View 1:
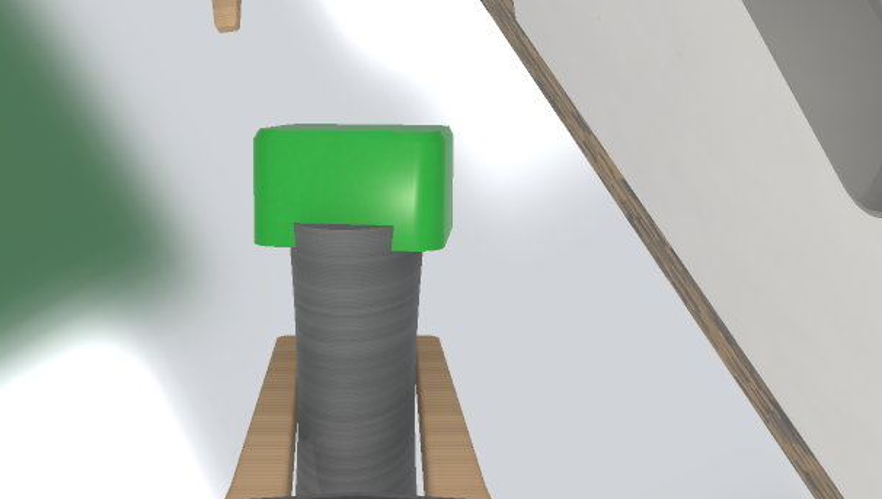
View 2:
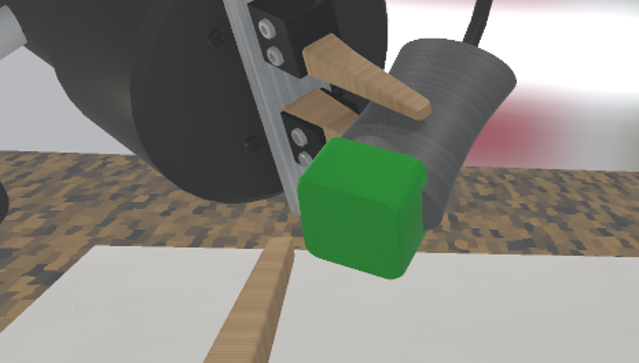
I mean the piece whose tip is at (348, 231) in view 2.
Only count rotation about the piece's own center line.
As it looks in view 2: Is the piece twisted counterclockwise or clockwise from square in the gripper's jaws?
Clockwise
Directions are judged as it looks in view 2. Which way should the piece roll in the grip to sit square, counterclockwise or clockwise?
Counterclockwise
